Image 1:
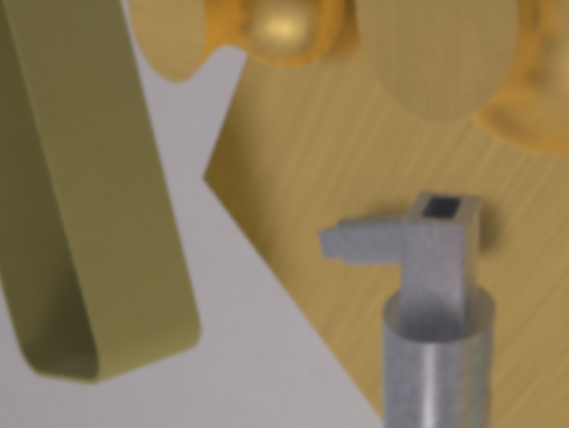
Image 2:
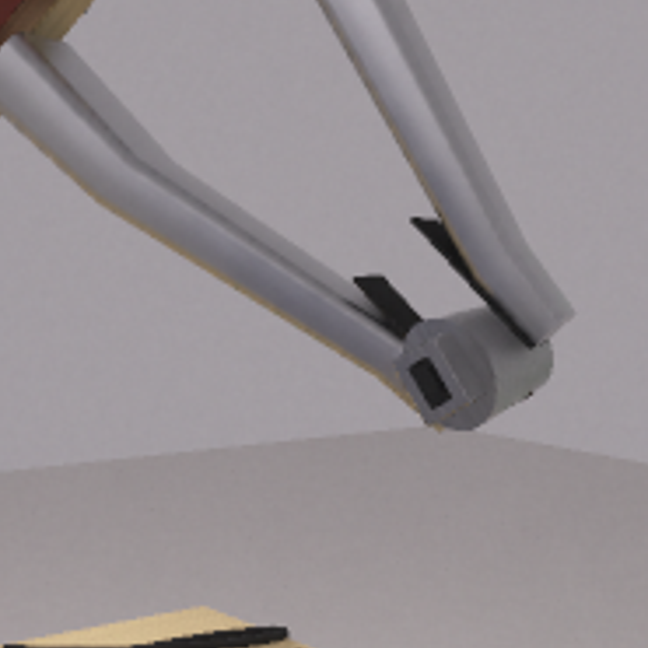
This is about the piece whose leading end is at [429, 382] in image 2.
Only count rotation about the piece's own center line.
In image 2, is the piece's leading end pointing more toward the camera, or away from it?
toward
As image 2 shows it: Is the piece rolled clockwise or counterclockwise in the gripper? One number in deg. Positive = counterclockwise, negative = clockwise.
-13
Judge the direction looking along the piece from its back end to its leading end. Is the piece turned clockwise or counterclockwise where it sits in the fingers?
counterclockwise
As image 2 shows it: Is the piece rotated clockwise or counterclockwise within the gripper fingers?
clockwise
